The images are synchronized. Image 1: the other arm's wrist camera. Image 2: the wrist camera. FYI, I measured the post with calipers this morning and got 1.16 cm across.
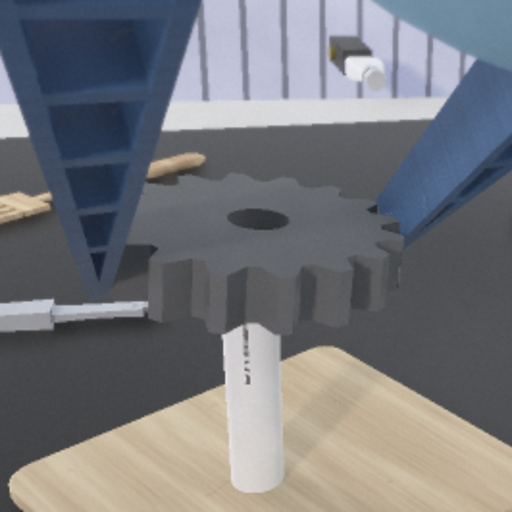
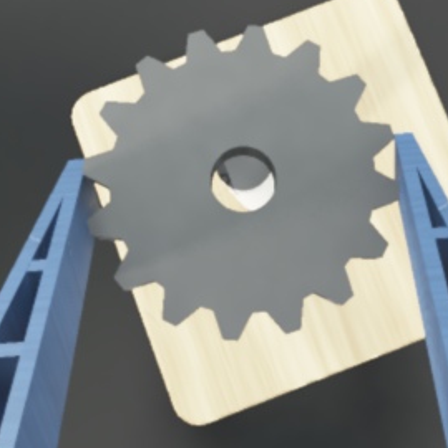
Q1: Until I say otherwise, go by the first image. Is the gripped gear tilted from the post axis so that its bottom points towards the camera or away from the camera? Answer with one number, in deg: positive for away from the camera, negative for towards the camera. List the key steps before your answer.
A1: Bottom at [256, 270]
10 mm back along its center line: [258, 224]
If it were straight, that would be at [254, 225]
The difference has a component of 0.5 px away from the camera
At about 1.92 px/mm, that's 0.5 / 1.92 = 0.3 mm
Its upper end leans asin(0.3 / 10) = 2° that way, so its bottom points towards the camera
Answer: -2
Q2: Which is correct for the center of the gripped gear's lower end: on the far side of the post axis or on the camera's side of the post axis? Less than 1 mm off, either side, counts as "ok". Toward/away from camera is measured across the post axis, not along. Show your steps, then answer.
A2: Bottom at [256, 270], post at [249, 284]
Gap along the axis ≈ 5.7 mm
Pushed straight on, it lands at [257, 295]
Its miss has a component of 11.1 px towards the camera
Scale that way ≈ 2.13 px/mm
Offset = 11.1 / 2.13 = 5.2 mm
Answer: Camera's side
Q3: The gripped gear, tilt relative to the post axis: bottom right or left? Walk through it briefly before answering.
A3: Bottom at [256, 270]
10 mm back along its center line: [258, 224]
If it were straight, that would be at [254, 225]
The difference has a component of 4.3 px right
At about 5.32 px/mm, that's 4.3 / 5.32 = 0.8 mm
Its upper end leans asin(0.8 / 10) = 5° that way, so its bottom points left
Answer: Left
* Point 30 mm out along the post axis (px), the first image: [242, 148]
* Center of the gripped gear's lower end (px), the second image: [243, 185]
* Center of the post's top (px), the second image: [243, 162]
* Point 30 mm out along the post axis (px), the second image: [229, 137]
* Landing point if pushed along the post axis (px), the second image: [245, 189]
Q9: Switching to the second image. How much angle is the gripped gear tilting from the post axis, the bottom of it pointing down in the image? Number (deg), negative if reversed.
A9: 0
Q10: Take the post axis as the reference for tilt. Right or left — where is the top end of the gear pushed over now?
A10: It is pushed over to the right.
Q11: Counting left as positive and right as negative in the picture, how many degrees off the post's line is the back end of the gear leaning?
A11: -5°
